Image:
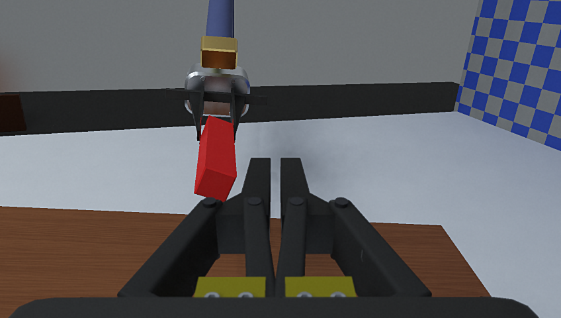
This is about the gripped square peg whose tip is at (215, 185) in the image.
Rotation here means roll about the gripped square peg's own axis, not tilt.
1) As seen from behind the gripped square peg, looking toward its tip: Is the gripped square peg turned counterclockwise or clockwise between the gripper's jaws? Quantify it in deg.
Counterclockwise, 18 degrees

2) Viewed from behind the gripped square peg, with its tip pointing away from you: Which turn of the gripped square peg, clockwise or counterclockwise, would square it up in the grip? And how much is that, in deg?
Clockwise, 18 degrees

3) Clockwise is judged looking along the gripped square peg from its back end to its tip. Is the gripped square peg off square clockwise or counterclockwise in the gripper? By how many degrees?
Counterclockwise, 18 degrees
